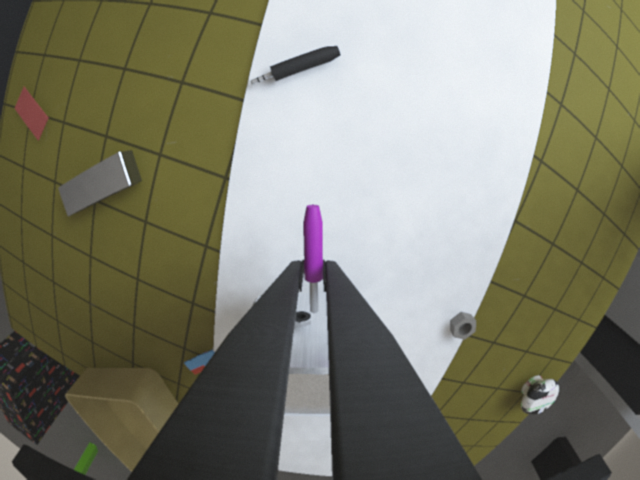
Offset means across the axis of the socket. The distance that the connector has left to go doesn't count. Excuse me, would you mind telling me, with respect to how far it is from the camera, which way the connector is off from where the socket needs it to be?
Too near the camera

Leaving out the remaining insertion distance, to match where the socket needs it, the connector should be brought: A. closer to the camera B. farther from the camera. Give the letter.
B

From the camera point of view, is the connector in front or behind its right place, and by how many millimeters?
In front, 4.1 mm

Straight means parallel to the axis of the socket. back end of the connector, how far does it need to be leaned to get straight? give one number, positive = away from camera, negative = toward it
+2°

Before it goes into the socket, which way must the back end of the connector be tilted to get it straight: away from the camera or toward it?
The back end must be tilted 2° away from the camera.

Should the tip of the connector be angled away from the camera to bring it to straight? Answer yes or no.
no

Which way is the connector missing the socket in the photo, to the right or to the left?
It's missing it to the right.

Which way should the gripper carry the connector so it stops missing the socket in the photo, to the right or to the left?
It should carry it to the left.
